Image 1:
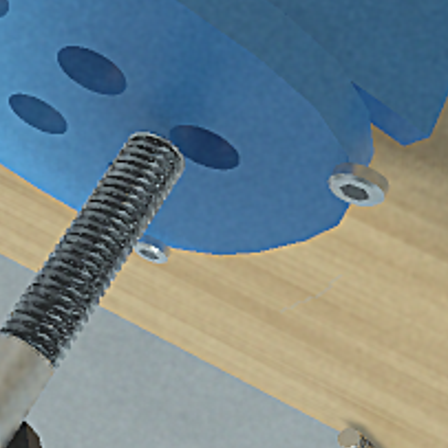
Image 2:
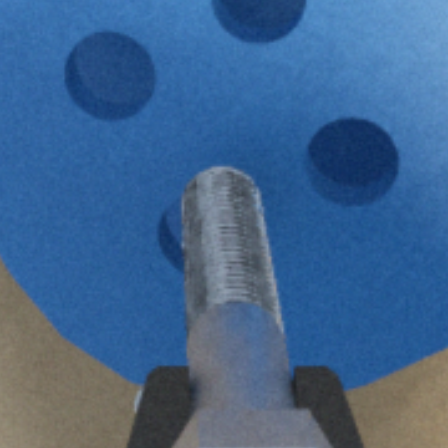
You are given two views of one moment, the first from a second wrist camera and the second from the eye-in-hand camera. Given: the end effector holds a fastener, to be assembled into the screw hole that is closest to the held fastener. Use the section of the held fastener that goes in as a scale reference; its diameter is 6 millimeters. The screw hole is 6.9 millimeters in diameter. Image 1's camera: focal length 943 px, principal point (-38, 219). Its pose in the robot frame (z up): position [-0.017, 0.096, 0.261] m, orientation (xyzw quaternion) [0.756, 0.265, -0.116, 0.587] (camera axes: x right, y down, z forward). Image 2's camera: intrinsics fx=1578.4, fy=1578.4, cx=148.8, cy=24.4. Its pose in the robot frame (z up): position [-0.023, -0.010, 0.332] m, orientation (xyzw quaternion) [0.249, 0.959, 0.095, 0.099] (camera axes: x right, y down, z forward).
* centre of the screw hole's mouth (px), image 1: (203, 147)
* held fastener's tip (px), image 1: (157, 151)
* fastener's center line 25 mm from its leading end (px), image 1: (15, 367)
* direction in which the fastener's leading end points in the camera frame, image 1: [0.55, -0.75, 0.38]
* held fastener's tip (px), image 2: (221, 202)
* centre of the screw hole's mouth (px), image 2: (203, 235)
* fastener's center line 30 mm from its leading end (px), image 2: (241, 399)
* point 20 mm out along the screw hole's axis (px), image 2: (168, 350)
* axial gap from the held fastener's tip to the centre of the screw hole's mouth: 1.8 mm
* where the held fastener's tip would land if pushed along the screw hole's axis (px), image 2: (223, 194)
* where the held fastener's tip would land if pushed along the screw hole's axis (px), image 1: (166, 136)

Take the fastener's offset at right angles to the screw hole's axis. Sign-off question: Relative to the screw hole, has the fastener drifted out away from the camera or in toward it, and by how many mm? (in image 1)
Out away from the camera, 1.1 mm

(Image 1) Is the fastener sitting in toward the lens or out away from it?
out

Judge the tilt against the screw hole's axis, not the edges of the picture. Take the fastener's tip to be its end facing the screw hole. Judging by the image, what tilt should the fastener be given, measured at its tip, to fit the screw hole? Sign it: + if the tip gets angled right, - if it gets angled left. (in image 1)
-4.4°

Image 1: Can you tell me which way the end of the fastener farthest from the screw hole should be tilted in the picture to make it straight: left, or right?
Right

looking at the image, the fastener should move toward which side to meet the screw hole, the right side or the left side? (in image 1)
the right side

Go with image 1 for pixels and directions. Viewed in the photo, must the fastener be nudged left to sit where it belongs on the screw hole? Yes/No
No

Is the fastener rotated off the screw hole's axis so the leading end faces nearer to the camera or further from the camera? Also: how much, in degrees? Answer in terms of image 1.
further, 6.6 deg

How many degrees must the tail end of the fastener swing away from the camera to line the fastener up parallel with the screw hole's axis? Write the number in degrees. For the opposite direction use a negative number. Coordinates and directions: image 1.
+6.6
